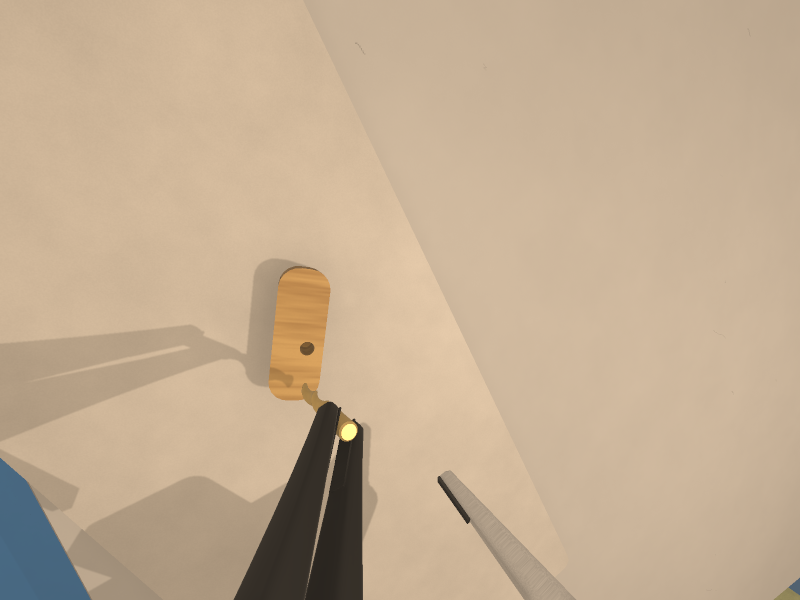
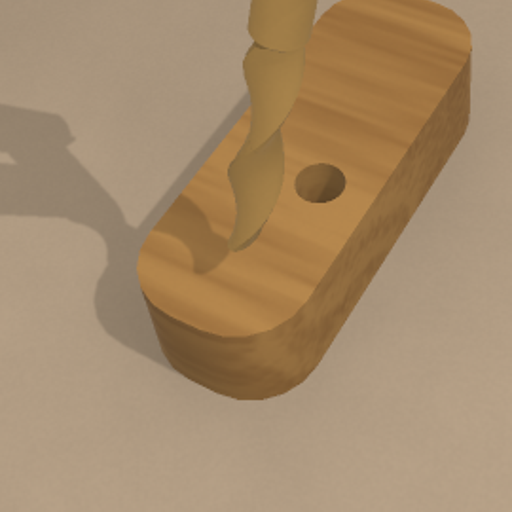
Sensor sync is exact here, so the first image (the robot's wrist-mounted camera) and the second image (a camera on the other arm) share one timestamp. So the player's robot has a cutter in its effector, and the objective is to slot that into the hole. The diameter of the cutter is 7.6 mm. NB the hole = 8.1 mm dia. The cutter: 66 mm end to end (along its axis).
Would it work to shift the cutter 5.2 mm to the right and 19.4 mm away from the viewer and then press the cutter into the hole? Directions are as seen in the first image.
No. That move goes the wrong way. Tilt the cutter's back end 12 degrees to the left and 7 degrees away from the viewer, pivoting on its leading end. Move the cutter 5.2 mm to the right and 19.4 mm toward the viewer. Then slide it straight in.

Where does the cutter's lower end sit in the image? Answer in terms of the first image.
(304, 389)

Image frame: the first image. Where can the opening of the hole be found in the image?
(307, 348)

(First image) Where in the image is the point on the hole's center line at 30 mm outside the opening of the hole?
(311, 366)

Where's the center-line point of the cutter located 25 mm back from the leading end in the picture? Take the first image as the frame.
(317, 402)

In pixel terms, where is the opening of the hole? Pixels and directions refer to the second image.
(320, 183)

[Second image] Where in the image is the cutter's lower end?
(245, 234)

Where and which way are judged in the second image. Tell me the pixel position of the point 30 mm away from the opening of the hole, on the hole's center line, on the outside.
(303, 44)

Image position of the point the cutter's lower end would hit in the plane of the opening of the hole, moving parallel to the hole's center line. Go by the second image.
(254, 278)

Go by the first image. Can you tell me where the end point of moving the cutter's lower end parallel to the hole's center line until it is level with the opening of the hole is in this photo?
(303, 382)
